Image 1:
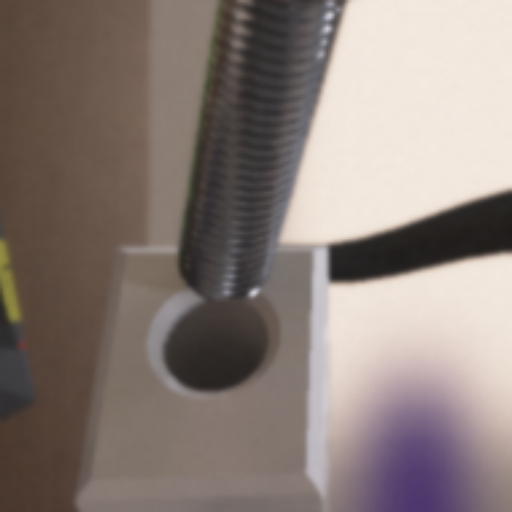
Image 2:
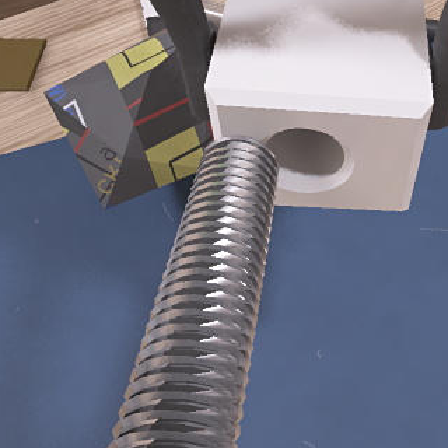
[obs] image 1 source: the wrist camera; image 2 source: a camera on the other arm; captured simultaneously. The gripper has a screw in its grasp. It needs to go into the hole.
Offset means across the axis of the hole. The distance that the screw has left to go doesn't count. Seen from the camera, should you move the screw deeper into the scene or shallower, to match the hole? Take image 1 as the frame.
Shallower
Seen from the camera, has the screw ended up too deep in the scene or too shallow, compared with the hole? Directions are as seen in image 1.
Too deep
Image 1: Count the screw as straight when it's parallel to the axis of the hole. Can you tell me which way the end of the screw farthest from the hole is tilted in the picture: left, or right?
Right
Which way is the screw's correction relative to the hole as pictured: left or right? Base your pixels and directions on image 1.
Left
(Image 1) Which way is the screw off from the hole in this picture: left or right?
right
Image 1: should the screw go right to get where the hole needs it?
no
